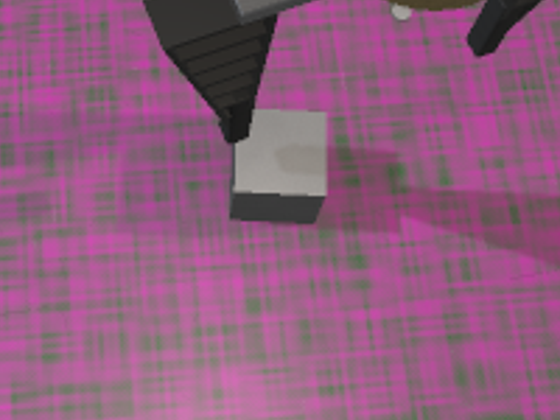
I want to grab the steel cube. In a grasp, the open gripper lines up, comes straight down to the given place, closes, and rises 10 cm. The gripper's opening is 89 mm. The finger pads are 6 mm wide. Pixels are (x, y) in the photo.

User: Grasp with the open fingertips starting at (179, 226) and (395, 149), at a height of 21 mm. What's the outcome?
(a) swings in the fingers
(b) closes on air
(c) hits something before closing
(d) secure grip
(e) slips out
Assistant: d
